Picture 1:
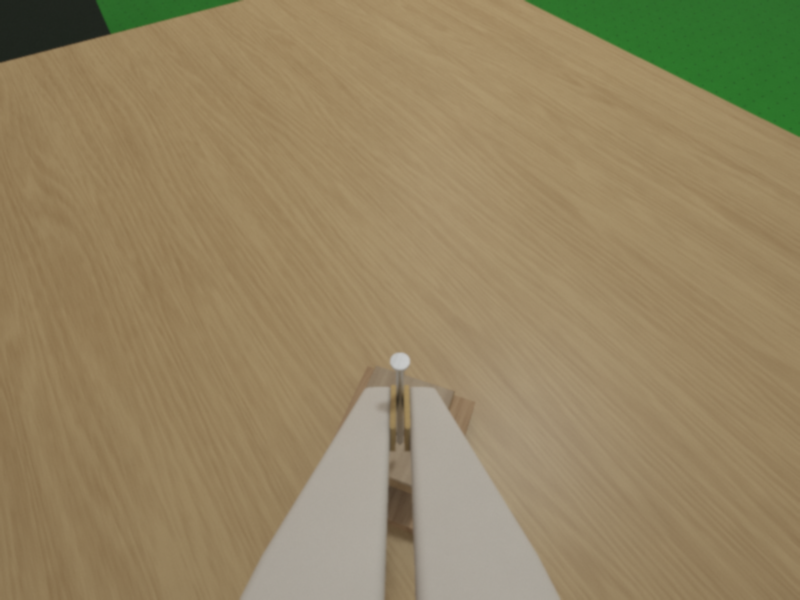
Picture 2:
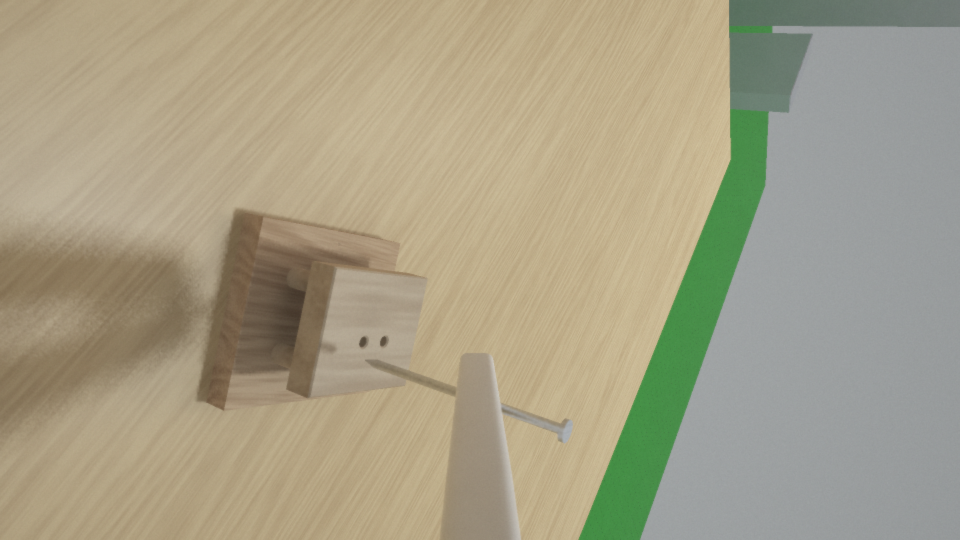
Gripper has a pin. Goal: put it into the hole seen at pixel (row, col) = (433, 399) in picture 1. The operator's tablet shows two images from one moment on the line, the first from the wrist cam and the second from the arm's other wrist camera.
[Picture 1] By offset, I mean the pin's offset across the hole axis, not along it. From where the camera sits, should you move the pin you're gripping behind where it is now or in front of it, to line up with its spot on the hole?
Behind
